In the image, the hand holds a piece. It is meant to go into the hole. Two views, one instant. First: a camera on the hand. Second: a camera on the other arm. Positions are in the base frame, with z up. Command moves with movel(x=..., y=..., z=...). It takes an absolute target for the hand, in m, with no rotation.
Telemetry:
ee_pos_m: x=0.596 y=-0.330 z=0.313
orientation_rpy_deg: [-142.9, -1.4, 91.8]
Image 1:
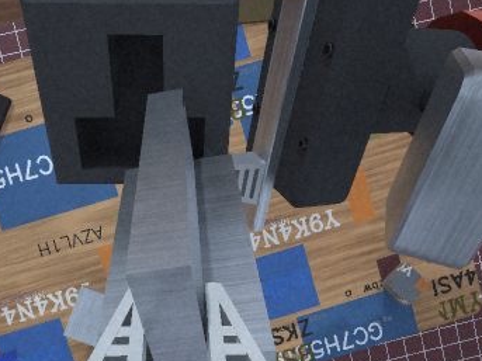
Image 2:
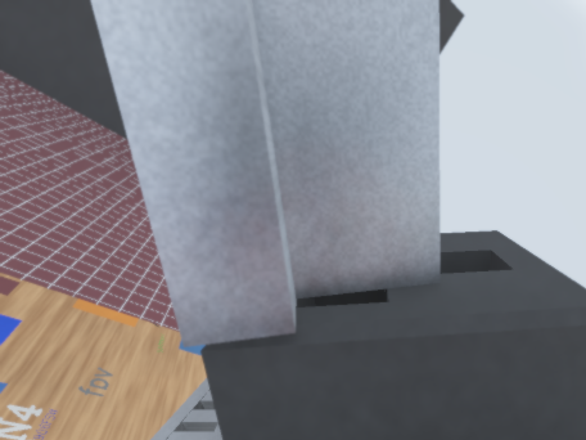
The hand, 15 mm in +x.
movel(x=0.611, y=-0.330, z=0.313)
